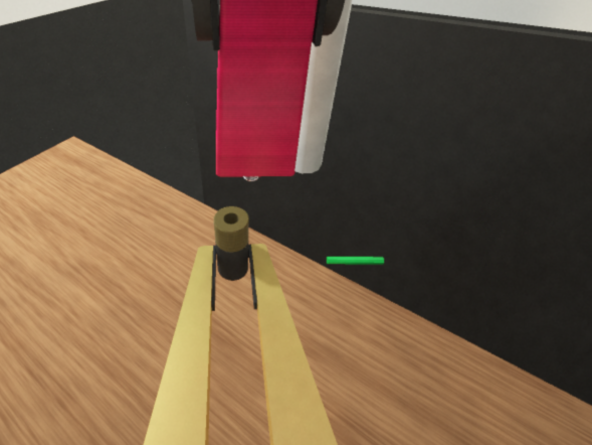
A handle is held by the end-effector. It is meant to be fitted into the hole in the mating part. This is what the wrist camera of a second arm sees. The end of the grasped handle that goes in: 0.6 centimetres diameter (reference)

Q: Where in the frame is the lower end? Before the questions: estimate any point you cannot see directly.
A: [251, 176]
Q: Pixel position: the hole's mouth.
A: [231, 218]
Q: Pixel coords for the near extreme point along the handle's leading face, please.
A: [251, 181]
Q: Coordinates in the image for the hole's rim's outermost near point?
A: [231, 224]
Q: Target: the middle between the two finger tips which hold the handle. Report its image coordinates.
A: [261, 34]
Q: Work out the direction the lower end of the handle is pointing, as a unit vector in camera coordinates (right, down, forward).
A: [-0.01, 0.74, 0.67]
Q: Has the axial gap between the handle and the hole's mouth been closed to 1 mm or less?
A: no
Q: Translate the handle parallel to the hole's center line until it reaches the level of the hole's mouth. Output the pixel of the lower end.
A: [250, 220]
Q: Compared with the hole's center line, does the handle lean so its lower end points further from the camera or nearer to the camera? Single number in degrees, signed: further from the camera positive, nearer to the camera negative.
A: 3
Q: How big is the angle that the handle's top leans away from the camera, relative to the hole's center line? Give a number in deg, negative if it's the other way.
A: -3
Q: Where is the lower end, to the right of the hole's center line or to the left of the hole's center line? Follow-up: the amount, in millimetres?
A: right, 8 mm
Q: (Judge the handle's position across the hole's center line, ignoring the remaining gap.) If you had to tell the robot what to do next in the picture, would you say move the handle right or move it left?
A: I'd say move it left.
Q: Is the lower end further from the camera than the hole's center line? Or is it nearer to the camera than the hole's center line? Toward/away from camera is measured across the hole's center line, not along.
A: nearer
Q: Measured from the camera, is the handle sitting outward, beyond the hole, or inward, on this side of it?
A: Inward
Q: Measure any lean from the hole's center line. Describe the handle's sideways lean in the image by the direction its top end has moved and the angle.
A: Right, 2°
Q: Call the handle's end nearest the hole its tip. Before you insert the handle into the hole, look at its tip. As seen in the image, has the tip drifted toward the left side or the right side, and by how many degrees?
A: The left side, 2 degrees
